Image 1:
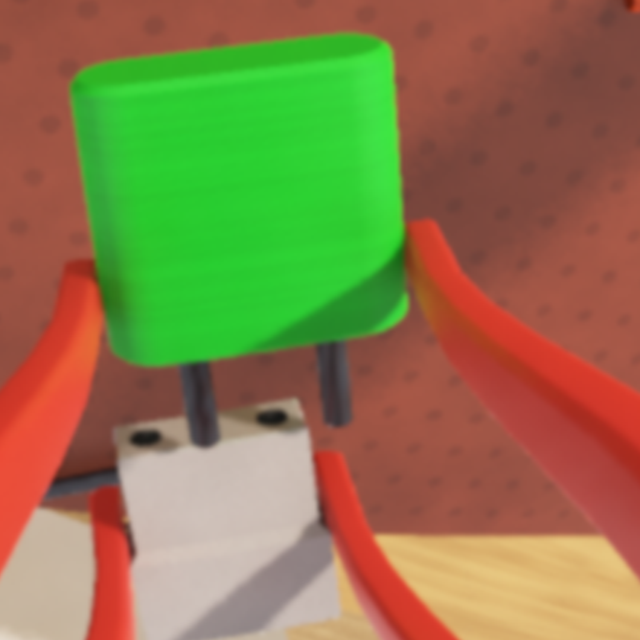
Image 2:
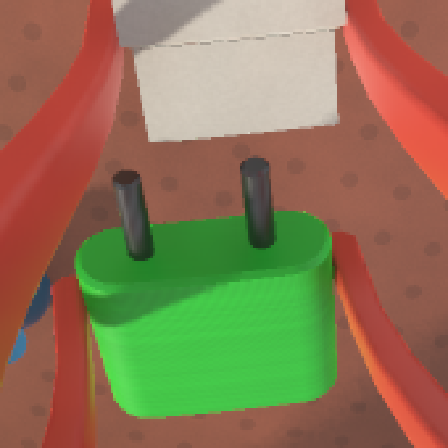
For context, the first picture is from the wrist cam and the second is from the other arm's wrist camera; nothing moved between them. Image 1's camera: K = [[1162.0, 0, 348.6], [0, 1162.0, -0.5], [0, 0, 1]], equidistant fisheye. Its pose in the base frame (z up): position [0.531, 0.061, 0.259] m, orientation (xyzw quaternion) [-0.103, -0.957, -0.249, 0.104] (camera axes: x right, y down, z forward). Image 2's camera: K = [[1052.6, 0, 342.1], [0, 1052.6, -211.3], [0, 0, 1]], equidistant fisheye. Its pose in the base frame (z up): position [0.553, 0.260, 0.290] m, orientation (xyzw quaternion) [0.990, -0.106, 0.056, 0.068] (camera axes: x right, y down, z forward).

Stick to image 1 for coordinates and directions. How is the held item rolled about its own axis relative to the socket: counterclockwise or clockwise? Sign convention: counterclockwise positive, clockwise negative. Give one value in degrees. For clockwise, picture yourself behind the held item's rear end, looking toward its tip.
-1
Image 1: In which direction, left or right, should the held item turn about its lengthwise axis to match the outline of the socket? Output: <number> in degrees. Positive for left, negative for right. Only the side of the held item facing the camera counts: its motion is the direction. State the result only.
-1
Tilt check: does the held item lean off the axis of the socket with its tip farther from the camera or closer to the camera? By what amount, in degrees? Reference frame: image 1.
0 degrees
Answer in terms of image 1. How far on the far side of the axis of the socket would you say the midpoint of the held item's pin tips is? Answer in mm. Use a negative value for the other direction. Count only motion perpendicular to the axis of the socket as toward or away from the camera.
-7.6
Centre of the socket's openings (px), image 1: [209, 428]
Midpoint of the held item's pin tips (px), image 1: [272, 432]
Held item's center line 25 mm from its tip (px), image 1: [253, 277]
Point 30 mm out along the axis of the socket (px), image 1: [181, 247]
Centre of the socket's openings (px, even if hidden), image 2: [241, 116]
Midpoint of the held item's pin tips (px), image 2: [190, 171]
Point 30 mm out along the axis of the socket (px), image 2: [257, 247]
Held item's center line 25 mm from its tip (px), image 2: [207, 279]
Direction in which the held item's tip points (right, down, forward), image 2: [-0.02, -0.92, -0.40]
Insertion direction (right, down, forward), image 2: [-0.03, -0.92, -0.40]
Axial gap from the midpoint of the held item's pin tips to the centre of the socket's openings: 2.8 mm
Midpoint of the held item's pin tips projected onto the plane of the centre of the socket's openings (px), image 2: [187, 158]
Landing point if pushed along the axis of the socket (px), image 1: [274, 448]
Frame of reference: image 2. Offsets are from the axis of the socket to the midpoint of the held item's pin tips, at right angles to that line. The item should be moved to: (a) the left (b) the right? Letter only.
b
